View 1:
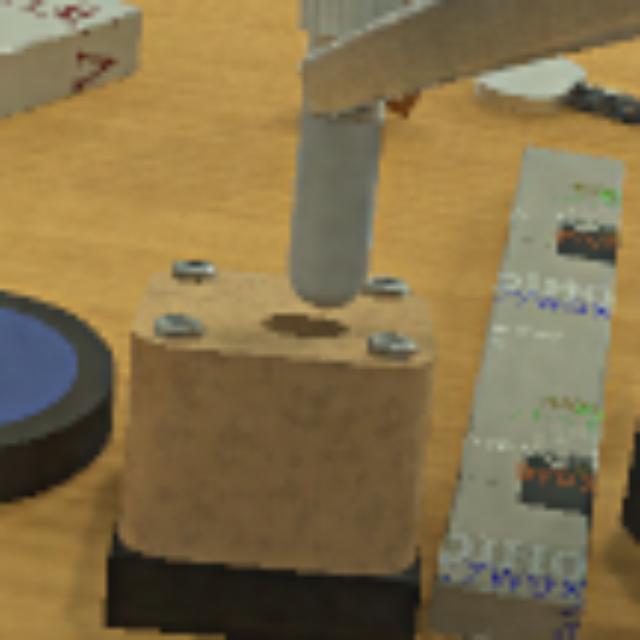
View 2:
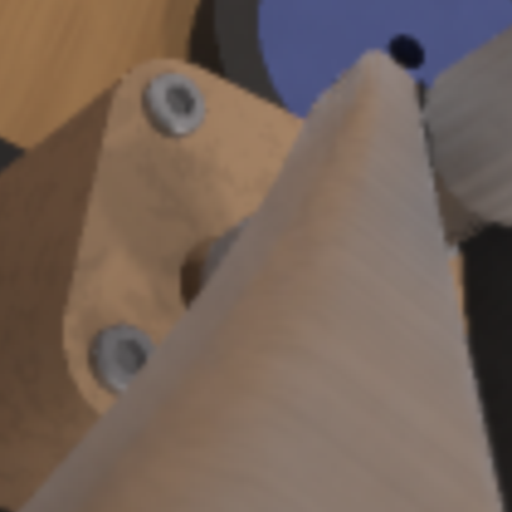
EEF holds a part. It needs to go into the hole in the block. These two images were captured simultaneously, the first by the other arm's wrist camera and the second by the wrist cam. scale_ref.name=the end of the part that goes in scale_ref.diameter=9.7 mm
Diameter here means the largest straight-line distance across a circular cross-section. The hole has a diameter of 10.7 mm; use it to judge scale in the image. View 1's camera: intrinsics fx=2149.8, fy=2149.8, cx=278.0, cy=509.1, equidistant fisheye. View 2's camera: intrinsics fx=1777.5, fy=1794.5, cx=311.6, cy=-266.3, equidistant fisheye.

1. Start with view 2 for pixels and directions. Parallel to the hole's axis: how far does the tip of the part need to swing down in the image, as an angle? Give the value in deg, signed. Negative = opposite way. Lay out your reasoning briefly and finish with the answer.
Tip at (229, 297)
30 mm back along its center line: (462, 161)
If it were straight, that would be at (463, 160)
The difference has a component of 0.4 px down in the image
At about 14.12 px/mm, that's 0.4 / 14.12 = 0.0 mm
Its rear end leans asin(0.0 / 30) = 0° that way
So: 0
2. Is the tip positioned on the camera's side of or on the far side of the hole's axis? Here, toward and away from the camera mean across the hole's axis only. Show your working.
View 2: tip at (229, 297), hole at (233, 294)
View 1: tip at (324, 307), hole at (304, 325)
Let g be the gap along the axis, d the offset away from view 2's camera, and s the offset downward in view 2
s ≈ 0.1 mm
In view 2 it looks -0.4 mm out along the axis: 0.64 g + 0.77 d = -0.4
In view 1 it looks 2.4 mm out along the axis: 0.97 g + 0.17 d + 0.18 s = 2.4
Solving: g = 3.0 mm, d = -3.0 mm
So: camera's side
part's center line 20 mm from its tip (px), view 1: (340, 142)
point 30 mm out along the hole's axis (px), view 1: (326, 78)
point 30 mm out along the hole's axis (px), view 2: (459, 161)
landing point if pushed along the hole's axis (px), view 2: (210, 308)
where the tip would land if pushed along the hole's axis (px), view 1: (322, 331)
